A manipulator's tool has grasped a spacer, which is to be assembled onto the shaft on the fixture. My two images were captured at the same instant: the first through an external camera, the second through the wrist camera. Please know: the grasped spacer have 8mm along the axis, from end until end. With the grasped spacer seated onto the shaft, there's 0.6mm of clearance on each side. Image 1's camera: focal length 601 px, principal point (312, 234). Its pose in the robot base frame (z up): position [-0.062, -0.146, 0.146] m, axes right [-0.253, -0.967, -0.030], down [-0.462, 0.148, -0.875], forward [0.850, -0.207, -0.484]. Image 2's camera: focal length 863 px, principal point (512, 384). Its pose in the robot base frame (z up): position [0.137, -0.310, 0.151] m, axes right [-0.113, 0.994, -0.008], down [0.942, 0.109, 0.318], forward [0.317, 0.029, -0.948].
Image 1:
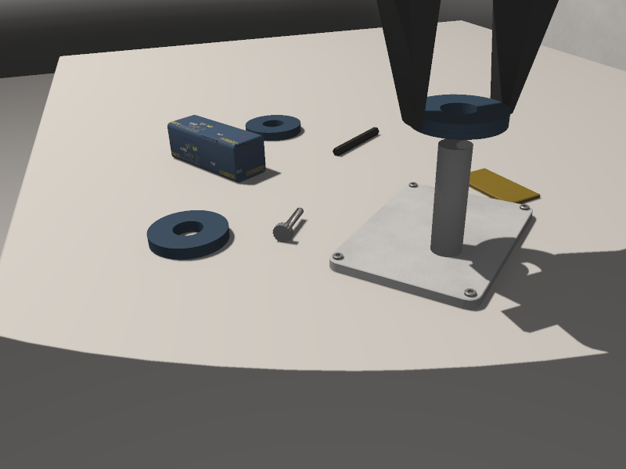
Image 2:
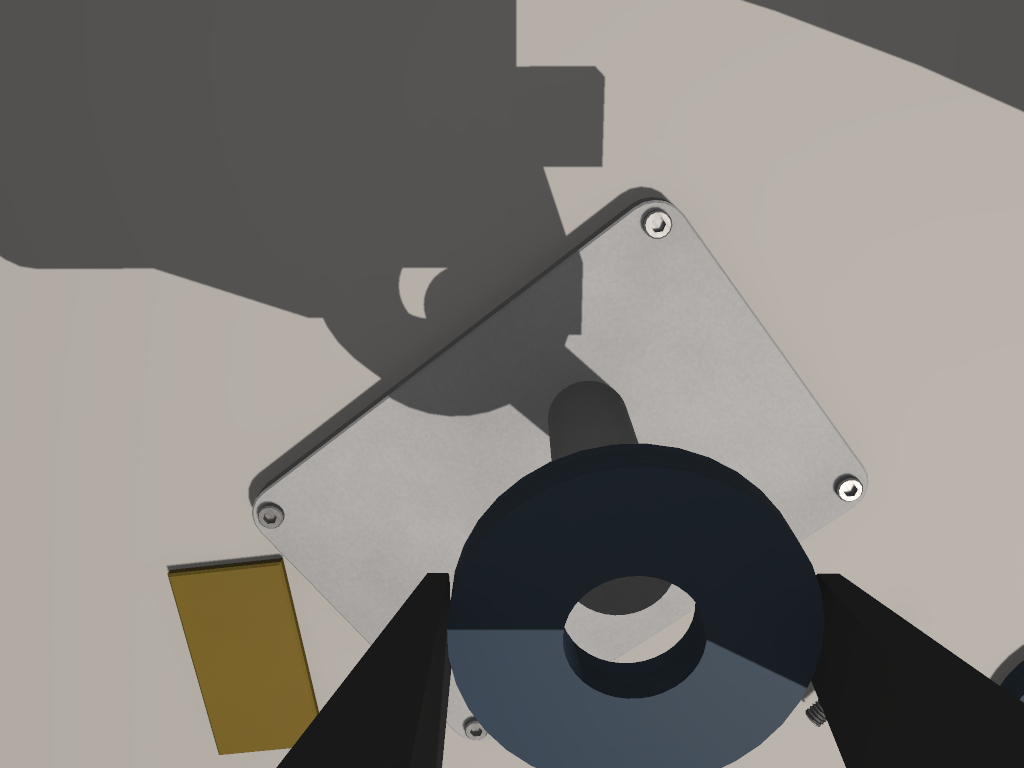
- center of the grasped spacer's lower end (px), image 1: (457, 123)
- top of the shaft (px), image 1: (455, 144)
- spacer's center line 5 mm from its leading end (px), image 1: (458, 113)
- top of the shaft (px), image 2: (618, 565)
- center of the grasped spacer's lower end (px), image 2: (627, 606)
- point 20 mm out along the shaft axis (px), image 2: (635, 645)
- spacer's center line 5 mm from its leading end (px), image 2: (632, 627)
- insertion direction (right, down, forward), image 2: [0.01, -0.32, 0.95]
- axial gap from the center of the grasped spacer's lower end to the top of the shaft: 0.011 m
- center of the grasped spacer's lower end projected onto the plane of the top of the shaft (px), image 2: (618, 564)
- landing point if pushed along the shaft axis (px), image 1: (455, 144)
